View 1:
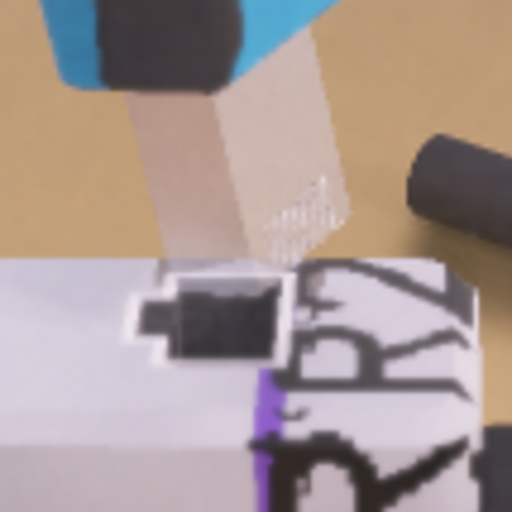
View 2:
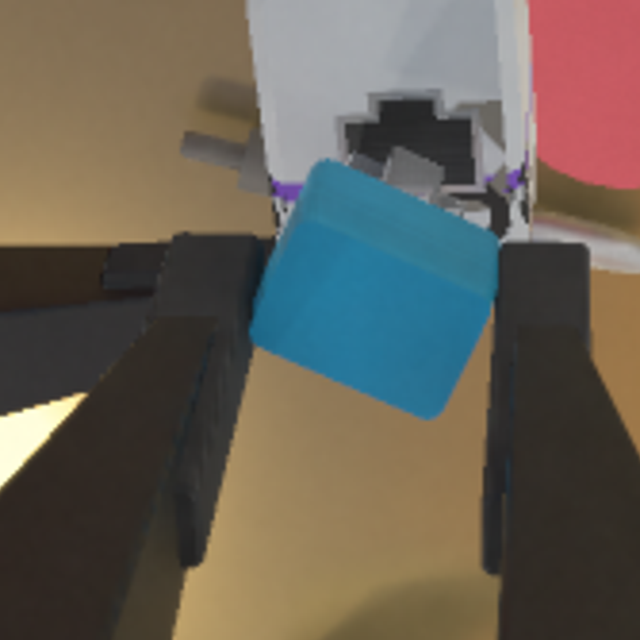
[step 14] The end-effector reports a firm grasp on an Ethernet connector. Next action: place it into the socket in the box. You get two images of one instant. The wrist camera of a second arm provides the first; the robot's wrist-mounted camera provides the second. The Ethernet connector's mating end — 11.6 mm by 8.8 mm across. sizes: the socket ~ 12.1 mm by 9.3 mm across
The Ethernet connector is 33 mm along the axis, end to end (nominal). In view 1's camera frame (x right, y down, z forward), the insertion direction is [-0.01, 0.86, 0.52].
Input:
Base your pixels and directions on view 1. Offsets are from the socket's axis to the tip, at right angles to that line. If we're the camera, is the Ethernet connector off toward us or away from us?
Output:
toward us

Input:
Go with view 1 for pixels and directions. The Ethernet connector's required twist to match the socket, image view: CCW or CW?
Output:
CCW

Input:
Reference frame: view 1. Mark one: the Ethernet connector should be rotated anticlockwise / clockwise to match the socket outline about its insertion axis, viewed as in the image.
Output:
anticlockwise

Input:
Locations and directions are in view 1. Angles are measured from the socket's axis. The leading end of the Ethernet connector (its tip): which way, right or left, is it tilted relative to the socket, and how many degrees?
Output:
Right, 11°

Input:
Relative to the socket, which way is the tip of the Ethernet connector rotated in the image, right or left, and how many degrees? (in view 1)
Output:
Right, 11 degrees
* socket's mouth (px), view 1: (225, 318)
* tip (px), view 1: (264, 254)
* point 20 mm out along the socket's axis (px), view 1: (214, 31)
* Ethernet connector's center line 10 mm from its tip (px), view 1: (230, 111)
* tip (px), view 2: (395, 206)
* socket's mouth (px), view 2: (410, 153)
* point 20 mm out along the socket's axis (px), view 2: (396, 254)
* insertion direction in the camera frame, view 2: [0.00, -0.50, 0.87]
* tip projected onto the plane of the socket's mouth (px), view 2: (399, 180)
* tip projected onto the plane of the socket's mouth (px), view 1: (266, 327)

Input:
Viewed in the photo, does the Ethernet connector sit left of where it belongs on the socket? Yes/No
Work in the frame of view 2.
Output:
Yes

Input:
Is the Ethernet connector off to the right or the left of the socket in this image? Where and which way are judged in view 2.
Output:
The left
